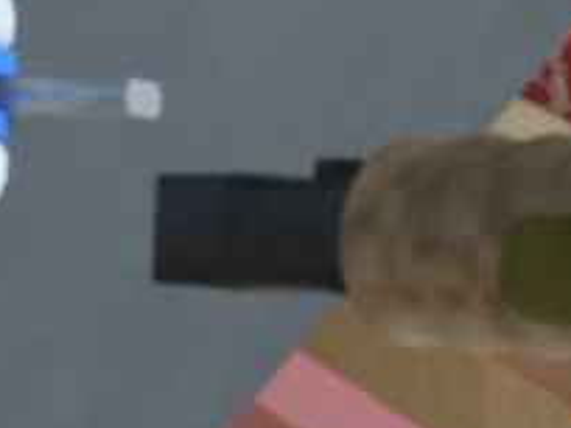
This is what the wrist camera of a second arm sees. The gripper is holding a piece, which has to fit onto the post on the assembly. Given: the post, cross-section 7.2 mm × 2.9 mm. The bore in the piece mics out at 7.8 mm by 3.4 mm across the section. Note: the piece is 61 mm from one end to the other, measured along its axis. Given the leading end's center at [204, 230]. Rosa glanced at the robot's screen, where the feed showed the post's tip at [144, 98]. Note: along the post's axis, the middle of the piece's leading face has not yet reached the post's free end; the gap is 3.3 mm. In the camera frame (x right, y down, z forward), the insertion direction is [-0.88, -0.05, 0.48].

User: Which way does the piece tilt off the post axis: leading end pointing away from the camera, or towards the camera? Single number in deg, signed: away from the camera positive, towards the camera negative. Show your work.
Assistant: If it were straight, the piece would be seen about 69° from end-on
It's seen about 50° from end-on
Its rear end leans 69 - 50 = 19° towards the camera, so its leading end points away from the camera
=> 19

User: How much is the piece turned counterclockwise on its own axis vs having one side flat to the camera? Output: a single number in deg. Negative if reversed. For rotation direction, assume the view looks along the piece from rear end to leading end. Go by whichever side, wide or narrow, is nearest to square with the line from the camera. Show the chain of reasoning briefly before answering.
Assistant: Across its leading end, its midline runs from [202, 284] to [207, 176]
Square to the camera, that would run from [202, 284] to [207, 176]
So it's rolled about 0°
=> 0

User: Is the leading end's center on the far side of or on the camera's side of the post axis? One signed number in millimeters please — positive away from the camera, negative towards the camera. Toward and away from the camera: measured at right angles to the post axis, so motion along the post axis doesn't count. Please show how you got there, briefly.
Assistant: Leading end at [204, 230], post at [144, 98]
Gap along the axis ≈ 3.3 mm
Pushed straight on, it lands at [167, 228]
Its miss has a component of 27.9 px away from the camera
Scale that way ≈ 4.66 px/mm
Offset = 27.9 / 4.66 = 6.0 mm
=> 6.0
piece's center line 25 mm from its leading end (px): [467, 242]
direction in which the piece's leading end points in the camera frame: [-0.67, -0.04, 0.74]
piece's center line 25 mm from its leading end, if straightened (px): [512, 244]
